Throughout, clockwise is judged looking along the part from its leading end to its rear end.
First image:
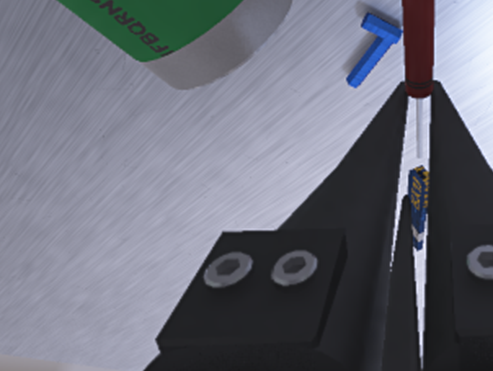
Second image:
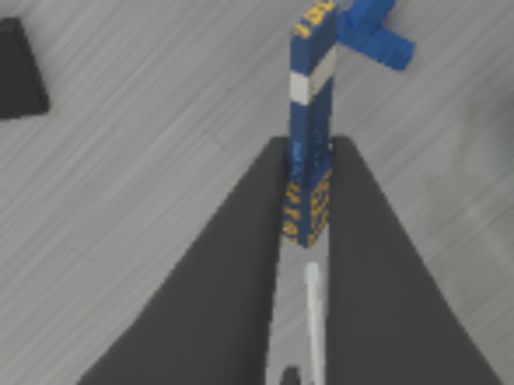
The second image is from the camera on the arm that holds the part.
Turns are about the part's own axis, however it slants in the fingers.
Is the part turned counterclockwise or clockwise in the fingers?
counterclockwise
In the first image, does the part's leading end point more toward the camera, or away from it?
toward
